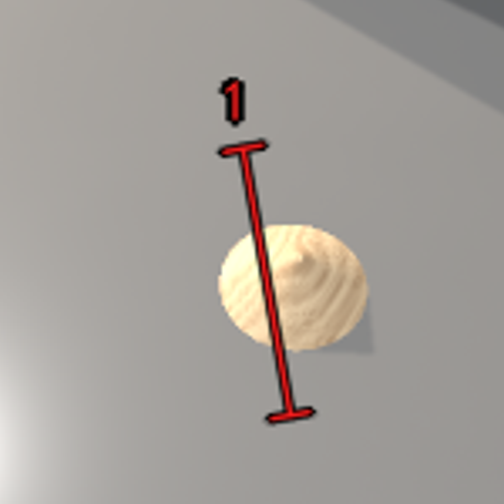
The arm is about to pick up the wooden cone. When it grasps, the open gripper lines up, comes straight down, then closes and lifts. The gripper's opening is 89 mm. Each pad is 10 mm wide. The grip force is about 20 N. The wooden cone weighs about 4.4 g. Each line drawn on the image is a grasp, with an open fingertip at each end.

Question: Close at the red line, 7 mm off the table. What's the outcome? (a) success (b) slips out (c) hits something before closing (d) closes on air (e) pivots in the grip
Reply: b
